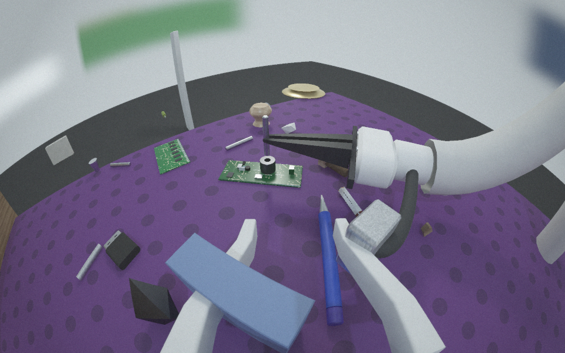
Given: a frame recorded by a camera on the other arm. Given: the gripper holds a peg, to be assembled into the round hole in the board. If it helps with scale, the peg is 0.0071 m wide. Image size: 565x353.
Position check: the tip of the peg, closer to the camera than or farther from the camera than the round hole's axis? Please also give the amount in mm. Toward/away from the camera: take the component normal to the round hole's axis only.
Can't tell exactly from this view: somewhere between 7.0 mm closer and 3.0 mm farther. I'd look again from closer, or from another side.

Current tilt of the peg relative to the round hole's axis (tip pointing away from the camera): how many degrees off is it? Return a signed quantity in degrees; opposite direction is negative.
0

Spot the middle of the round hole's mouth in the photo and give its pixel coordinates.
[267, 159]

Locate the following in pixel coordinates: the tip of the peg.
[267, 154]

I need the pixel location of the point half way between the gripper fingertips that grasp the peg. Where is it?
[264, 138]

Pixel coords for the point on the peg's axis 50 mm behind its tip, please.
[265, 118]

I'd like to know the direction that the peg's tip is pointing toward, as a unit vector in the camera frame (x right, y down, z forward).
[0.00, 0.77, 0.63]

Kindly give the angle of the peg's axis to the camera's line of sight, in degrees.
57 degrees

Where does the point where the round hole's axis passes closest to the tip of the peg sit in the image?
[267, 152]

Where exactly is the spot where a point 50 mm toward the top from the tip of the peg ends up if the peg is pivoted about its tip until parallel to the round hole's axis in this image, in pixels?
[265, 118]

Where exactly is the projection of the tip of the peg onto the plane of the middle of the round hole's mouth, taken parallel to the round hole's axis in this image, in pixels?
[267, 162]
